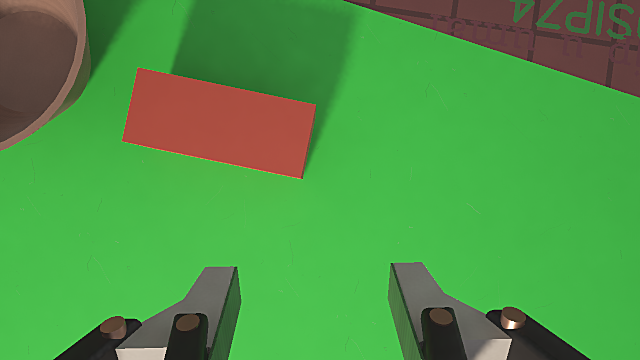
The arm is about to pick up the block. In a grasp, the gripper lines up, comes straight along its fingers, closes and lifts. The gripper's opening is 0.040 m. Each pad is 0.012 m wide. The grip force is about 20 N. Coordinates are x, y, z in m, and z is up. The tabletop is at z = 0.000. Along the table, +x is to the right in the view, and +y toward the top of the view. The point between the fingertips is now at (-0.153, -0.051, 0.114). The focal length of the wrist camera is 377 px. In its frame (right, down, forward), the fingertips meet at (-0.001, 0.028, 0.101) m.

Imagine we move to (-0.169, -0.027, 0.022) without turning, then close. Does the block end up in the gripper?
No.

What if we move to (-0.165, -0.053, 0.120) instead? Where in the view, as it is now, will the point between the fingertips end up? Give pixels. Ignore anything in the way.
(267, 296)

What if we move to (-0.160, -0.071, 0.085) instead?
(294, 319)
